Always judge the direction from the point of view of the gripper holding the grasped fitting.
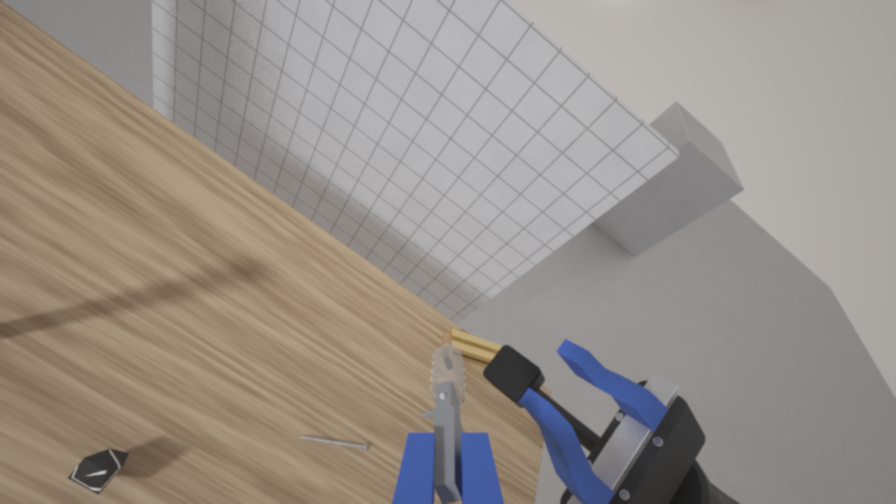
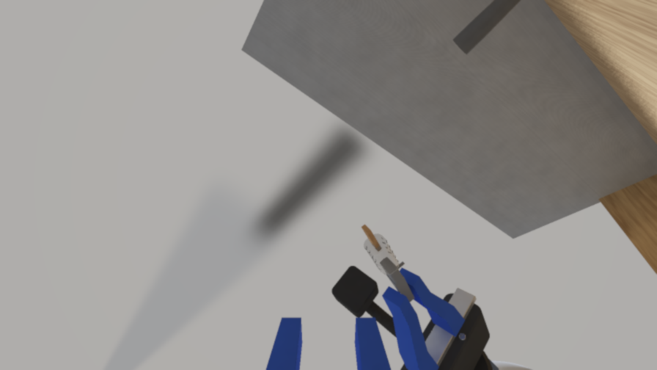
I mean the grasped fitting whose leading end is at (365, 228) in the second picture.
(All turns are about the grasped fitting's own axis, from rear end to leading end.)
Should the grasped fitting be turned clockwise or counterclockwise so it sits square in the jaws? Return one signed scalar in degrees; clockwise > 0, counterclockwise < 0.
+17

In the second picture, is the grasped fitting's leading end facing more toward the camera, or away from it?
Toward
